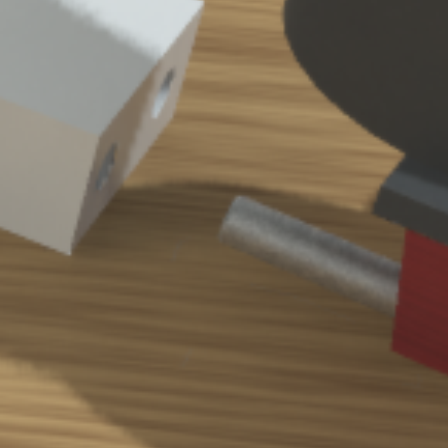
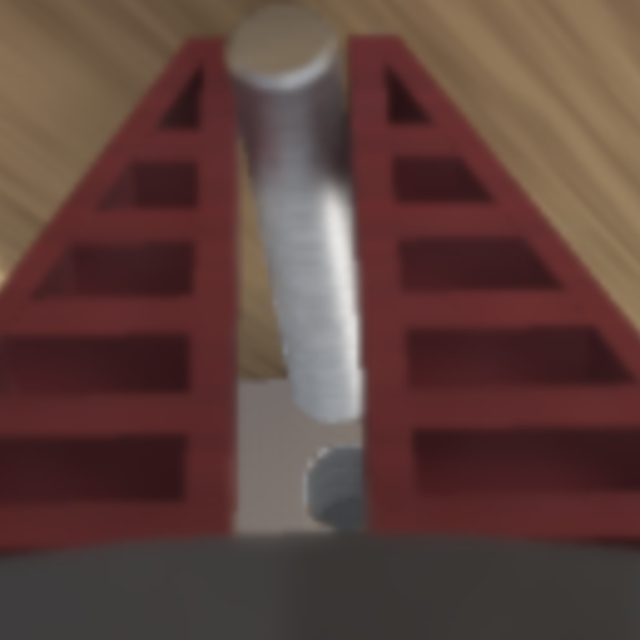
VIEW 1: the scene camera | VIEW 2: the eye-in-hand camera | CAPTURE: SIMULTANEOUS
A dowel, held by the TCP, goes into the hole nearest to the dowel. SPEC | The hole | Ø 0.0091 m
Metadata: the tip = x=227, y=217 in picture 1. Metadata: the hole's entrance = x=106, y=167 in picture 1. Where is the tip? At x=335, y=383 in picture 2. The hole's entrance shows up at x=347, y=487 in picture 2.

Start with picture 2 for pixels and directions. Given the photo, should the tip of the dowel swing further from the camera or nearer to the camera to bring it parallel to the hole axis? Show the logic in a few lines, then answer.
If it were straight, the dowel would be seen about 26° from end-on
It's seen about 31° from end-on
Its rear end leans 31 - 26 = 5° further from the camera, so its tip points nearer to the camera
Answer: further

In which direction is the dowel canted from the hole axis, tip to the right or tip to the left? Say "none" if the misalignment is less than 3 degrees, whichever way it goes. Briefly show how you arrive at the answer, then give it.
Tip at x=335, y=383
30 mm back along its center line: x=305, y=196
If it were straight, that would be at x=319, y=216
The difference has a component of 12.7 px to the left
At about 11.73 px/mm, that's 12.7 / 11.73 = 1.1 mm
Its rear end leans asin(1.1 / 30) = 2° that way, so its tip points to the right
Answer: none

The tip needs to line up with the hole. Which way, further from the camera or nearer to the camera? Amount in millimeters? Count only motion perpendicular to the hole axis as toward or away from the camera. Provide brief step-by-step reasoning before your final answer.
Picture 2: tip at x=335, y=383, hole at x=347, y=487
Picture 1: tip at x=227, y=217, hole at x=106, y=167
Let g be the gap along the axis, d the offset away from picture 2's camera, and s the offset to the right in picture 2
s ≈ -0.3 mm
In picture 2 it looks 9.3 mm out along the axis: 0.39 g + 0.92 d = 9.3
In picture 1 it looks 21.6 mm out along the axis: 0.98 g + 0.11 d - 0.15 s = 21.6
Solving: g = 21.9 mm, d = 0.8 mm
Answer: nearer, 0.8 mm
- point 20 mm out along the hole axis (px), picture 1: x=217, y=210
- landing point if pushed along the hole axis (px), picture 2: x=344, y=479
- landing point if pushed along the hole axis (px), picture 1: x=106, y=170
